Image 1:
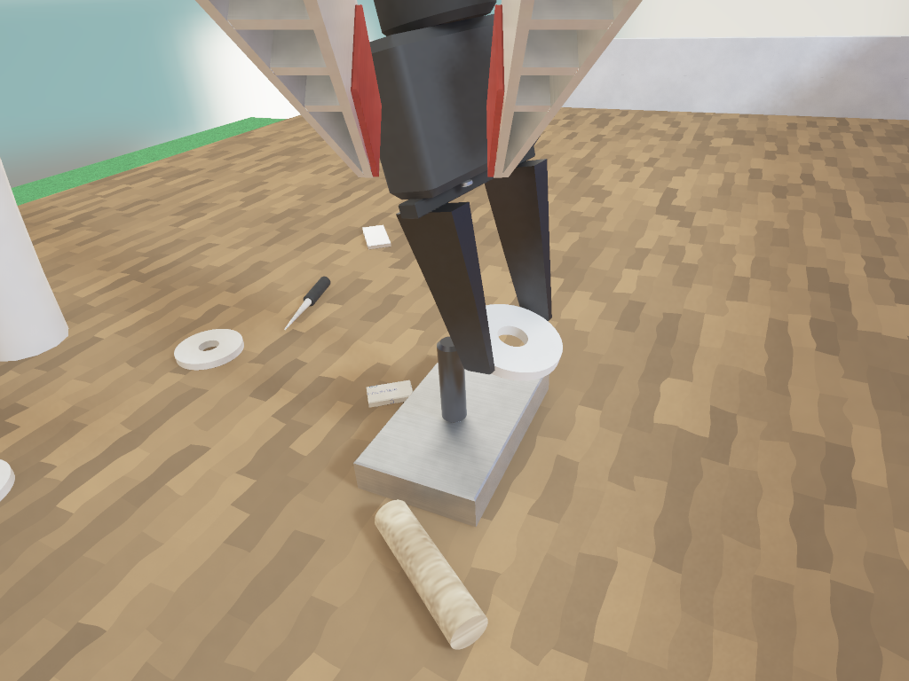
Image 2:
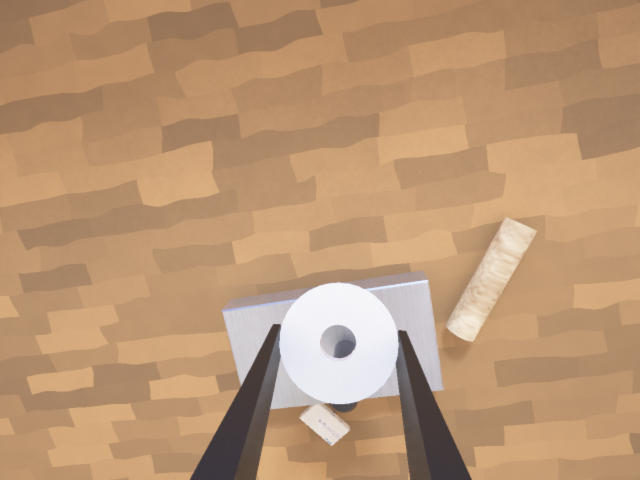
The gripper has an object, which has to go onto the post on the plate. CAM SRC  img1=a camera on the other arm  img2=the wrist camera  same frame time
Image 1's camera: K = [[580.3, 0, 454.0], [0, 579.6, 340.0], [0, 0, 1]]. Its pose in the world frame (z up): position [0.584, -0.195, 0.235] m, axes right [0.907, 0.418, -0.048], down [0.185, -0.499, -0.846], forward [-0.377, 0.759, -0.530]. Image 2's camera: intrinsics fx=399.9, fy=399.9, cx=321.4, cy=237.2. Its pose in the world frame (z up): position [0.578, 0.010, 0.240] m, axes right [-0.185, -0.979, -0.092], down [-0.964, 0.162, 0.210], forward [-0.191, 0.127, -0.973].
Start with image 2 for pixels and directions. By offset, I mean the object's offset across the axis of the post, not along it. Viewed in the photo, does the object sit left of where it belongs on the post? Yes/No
Yes
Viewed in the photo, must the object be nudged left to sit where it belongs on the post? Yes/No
No
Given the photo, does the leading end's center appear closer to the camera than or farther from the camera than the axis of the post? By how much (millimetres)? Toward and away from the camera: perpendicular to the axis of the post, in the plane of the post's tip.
closer, 35.6 mm
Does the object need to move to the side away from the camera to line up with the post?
Yes
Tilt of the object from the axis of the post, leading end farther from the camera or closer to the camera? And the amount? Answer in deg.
farther, 16°
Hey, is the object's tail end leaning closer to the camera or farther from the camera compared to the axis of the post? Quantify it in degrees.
closer, 16°
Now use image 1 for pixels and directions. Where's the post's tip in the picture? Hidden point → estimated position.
(449, 341)
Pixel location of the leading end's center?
(510, 344)
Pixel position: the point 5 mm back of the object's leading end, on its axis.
(512, 337)
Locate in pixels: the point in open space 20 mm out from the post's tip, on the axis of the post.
(447, 308)
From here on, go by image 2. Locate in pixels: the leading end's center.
(338, 340)
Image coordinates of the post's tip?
(342, 402)
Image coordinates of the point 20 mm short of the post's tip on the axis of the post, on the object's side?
(340, 431)
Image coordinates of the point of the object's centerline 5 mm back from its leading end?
(338, 342)
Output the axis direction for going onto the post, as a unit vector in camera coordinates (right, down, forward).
[0.09, -0.21, 0.97]
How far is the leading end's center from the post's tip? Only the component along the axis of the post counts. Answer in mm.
8.8 mm
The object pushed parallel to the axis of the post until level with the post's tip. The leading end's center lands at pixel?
(339, 331)
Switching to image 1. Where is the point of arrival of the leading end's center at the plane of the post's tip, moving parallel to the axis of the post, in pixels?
(510, 359)
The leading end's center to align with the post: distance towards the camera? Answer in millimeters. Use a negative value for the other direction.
-18.7
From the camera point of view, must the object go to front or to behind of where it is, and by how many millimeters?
To behind, 18.7 mm
